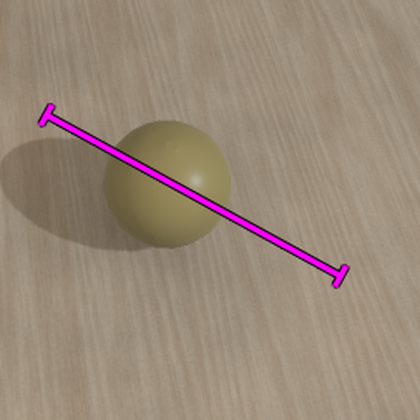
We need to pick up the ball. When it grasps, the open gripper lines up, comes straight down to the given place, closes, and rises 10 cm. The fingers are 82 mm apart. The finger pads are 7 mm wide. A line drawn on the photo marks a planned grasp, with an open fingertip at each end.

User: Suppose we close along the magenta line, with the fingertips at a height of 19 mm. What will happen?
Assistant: It's held firmly, and lifts cleanly.
